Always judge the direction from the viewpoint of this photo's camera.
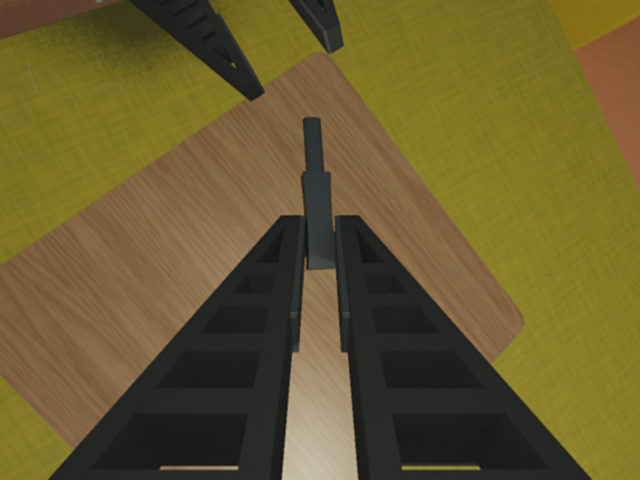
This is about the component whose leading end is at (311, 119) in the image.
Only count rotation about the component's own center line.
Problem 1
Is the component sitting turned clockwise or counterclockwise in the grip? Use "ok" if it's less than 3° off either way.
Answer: Clockwise
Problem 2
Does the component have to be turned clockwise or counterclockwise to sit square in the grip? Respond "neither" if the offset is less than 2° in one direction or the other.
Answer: Counterclockwise
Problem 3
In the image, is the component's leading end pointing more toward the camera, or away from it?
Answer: Away
